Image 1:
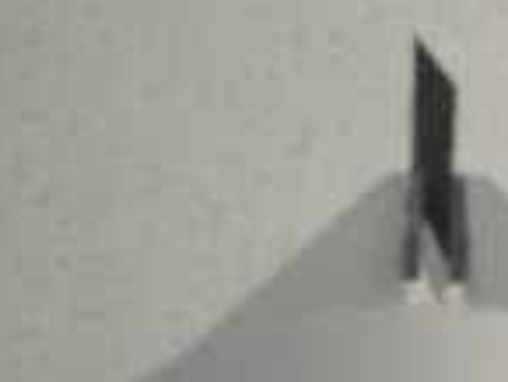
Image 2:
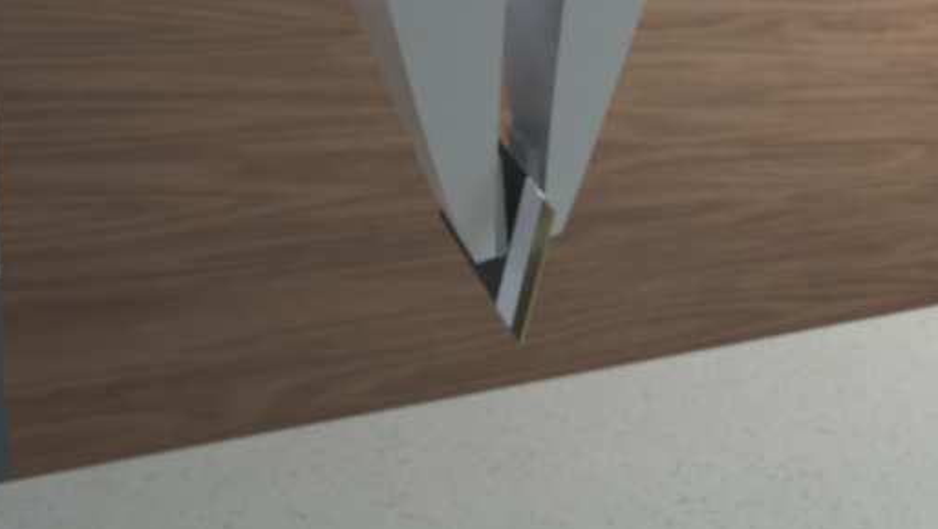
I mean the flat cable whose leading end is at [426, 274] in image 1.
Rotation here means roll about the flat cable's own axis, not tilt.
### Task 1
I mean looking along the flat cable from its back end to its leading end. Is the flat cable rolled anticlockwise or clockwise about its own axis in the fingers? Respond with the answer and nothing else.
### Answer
anticlockwise
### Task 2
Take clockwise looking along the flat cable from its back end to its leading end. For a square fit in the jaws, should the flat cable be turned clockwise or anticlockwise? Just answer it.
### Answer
clockwise
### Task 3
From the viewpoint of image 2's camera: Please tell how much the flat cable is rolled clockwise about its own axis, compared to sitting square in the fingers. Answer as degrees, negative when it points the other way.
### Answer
14
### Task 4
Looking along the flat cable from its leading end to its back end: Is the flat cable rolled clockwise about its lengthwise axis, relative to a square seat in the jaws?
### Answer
yes
